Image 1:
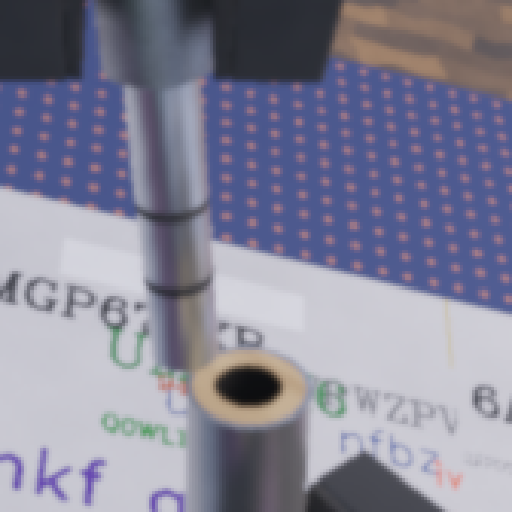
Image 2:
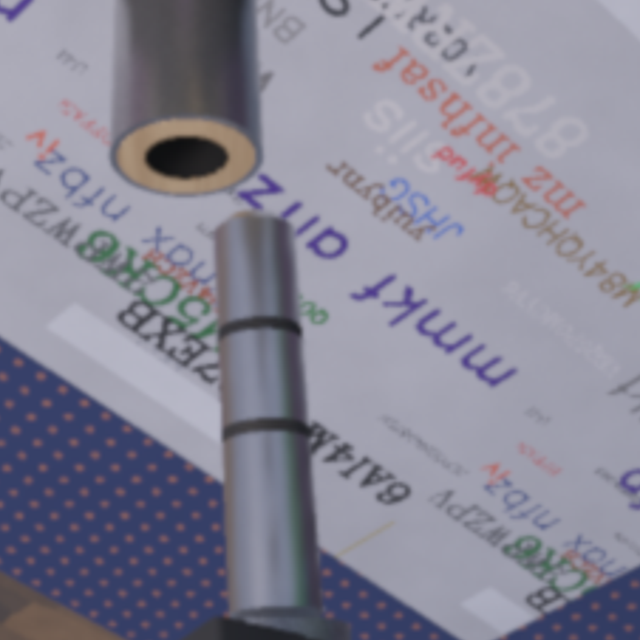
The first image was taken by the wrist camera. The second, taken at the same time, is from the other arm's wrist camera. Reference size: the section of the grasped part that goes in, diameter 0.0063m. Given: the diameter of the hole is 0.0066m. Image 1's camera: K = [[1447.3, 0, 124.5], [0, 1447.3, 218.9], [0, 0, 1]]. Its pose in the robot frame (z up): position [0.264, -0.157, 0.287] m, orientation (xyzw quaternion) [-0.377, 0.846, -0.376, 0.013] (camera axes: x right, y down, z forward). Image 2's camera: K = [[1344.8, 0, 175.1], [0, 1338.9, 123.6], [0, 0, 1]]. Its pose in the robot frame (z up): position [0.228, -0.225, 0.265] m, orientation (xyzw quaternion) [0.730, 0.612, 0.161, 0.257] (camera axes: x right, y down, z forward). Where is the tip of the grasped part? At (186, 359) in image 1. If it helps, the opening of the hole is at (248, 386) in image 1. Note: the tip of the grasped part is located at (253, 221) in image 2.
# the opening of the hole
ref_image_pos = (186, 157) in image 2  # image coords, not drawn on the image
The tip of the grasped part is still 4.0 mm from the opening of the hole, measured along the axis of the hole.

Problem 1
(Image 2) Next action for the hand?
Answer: Swing the grasped part's back end 5° closer to the camera, pivoting on its tip. Move the grasped part 5.1 mm left and 3.2 mm closer to the camera. Then guide it straight in.
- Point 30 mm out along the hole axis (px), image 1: (258, 107)
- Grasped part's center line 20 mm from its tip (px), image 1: (169, 169)
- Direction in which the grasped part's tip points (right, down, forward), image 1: [0.09, 0.86, 0.51]
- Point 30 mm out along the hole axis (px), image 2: (188, 546)
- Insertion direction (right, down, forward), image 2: [0.00, -0.83, 0.56]
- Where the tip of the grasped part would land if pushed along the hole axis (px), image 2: (251, 177)
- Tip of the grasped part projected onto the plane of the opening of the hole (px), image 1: (186, 392)

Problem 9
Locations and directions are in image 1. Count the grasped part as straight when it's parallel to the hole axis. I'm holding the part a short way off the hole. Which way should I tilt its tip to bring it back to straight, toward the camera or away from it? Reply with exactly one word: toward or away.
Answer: away

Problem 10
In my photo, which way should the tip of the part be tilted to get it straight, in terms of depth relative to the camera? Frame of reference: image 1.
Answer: Away from the camera

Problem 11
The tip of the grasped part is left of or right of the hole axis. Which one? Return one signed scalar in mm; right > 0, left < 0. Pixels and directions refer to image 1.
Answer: -5.9

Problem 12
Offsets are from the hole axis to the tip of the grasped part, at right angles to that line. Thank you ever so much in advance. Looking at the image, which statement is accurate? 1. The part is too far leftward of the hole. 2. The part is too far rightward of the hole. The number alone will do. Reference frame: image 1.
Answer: 1
